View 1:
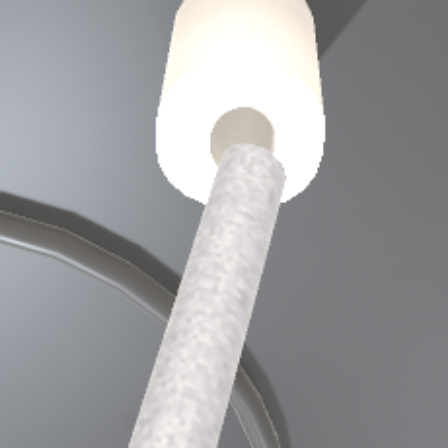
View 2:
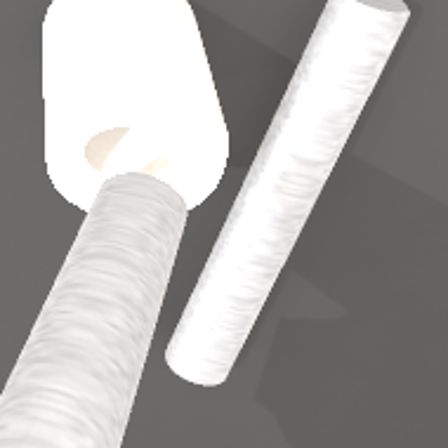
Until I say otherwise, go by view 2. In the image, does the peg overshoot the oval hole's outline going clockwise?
No.
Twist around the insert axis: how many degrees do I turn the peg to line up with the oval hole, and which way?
4°, clockwise
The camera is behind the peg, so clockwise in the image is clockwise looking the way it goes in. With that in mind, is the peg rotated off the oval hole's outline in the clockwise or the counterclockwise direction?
It's rotated off in the counterclockwise direction.
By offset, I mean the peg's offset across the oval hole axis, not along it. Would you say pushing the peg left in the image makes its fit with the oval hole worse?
No
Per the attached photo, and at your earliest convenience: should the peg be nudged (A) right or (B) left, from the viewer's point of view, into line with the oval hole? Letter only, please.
B
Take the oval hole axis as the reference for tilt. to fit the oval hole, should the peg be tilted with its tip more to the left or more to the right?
left
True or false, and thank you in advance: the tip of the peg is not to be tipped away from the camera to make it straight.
True
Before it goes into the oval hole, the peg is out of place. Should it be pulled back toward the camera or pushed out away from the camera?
Pulled back
